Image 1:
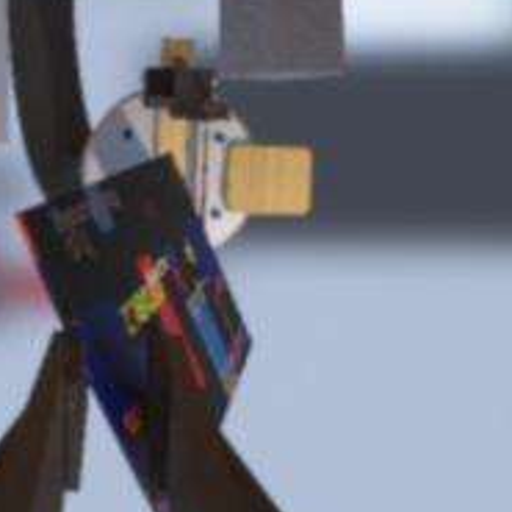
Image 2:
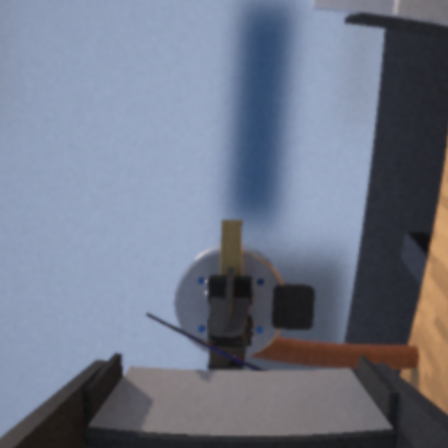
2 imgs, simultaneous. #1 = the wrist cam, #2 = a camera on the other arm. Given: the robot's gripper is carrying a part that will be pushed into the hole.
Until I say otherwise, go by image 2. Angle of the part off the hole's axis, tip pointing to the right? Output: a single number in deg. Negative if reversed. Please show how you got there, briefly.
Tip at x=229, y=356
50 mm back along its center line: x=229, y=354
If it were straight, that would be at x=232, y=316
The difference has a component of 2.1 px to the left
At about 2.55 px/mm, that's 2.1 / 2.55 = 0.8 mm
Its rear end leans asin(0.8 / 50) = 1° that way, so its tip points to the right
Answer: +1
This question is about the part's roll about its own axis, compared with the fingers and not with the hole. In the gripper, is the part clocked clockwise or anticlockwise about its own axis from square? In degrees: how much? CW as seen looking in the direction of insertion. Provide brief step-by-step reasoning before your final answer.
Across its tip, its midline runs from x=150, y=316 to x=310, y=393
Square in the fingers, that would run from x=140, y=354 to x=318, y=355
So it's rolled about 26° anticlockwise
Answer: anticlockwise, 26 degrees
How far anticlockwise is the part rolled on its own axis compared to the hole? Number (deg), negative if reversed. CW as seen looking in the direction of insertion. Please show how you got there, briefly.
Across its tip, its midline runs from x=150, y=316 to x=310, y=393
Matched to the hole, that would run from x=140, y=353 to x=318, y=355
So it's rolled about 26° anticlockwise
Answer: +26
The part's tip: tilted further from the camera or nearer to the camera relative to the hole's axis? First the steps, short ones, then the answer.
Tip at x=229, y=356
50 mm back along its center line: x=229, y=354
If it were straight, that would be at x=232, y=316
The difference has a component of 36.8 px further from the camera
At about 2.41 px/mm, that's 36.8 / 2.41 = 15.3 mm
Its rear end leans asin(15.3 / 50) = 18° that way, so its tip points nearer to the camera
Answer: nearer
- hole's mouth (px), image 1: x=202, y=227
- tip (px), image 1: x=211, y=249
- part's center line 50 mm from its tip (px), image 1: x=161, y=312
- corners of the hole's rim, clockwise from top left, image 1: x=204, y=131, x=208, y=131, x=200, y=318, x=195, y=318
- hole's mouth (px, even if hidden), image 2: x=240, y=377
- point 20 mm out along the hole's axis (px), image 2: x=240, y=353
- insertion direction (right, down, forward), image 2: [0.08, -0.03, -1.00]
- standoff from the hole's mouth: 13.4 mm
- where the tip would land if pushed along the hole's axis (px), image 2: x=228, y=373
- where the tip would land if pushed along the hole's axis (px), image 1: x=205, y=238
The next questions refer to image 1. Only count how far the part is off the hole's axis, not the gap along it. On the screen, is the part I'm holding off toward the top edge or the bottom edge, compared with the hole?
bottom
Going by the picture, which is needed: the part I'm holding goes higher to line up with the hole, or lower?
higher
